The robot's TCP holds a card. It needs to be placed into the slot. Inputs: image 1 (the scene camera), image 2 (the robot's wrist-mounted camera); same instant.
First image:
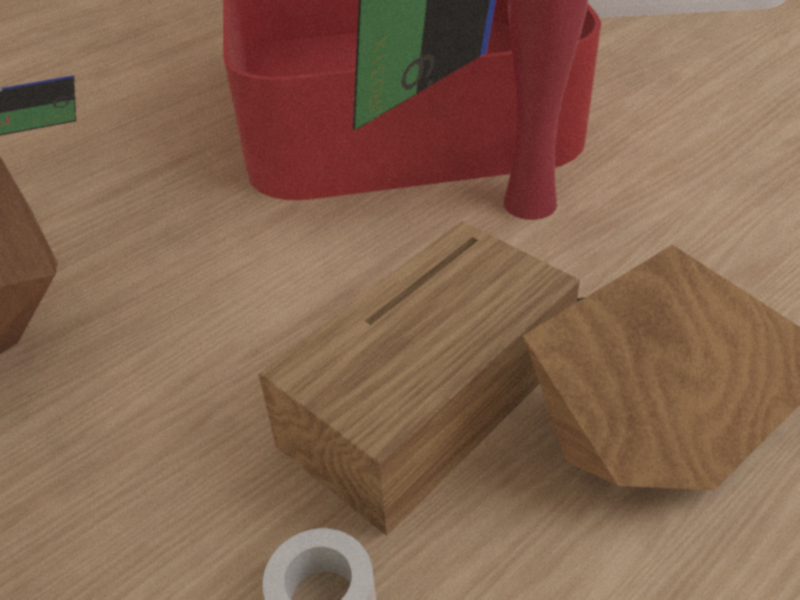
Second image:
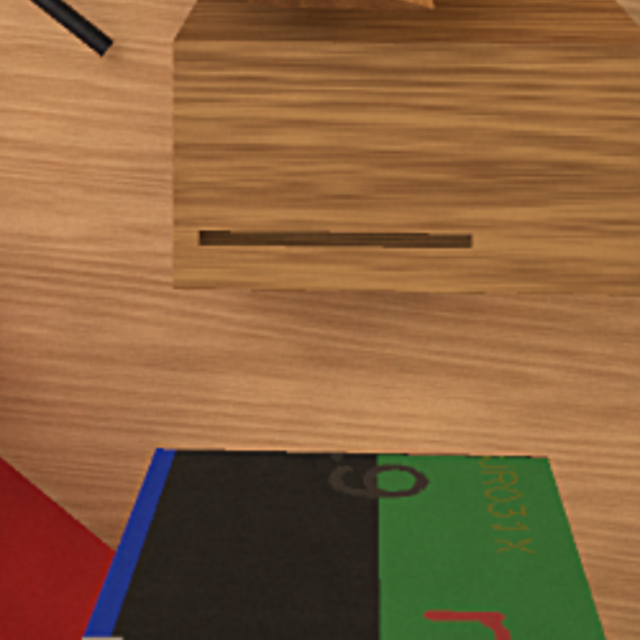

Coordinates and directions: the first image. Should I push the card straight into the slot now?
Not yet. Tilt the card's rear end 7 degrees left and 6 degrees to the far side, pivoting on its tip. Shift the card 1.1 mm left and 6.6 mm to the far side. Then slide it straight in.

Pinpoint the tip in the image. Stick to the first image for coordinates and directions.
[423, 89]

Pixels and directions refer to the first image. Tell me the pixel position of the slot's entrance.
[424, 278]

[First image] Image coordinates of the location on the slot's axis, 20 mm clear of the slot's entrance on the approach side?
[423, 232]

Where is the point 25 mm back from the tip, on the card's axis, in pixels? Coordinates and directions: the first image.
[433, 4]

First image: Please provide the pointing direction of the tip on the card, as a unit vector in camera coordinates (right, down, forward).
[-0.08, 0.65, 0.76]

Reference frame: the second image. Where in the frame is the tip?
[350, 455]

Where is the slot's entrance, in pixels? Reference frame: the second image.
[334, 239]

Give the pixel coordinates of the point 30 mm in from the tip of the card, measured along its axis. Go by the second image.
[346, 587]

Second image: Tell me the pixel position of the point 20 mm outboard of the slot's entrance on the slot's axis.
[332, 289]

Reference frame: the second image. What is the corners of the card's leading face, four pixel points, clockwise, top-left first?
[166, 447], [537, 455], [537, 462], [166, 455]

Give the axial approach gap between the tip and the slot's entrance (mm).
74.9 mm

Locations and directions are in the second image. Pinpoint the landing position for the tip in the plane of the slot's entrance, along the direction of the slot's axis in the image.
[355, 214]

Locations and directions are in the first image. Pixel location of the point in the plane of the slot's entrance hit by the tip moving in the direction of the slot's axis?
[428, 291]

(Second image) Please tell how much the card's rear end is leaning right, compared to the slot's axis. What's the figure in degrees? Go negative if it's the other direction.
-1
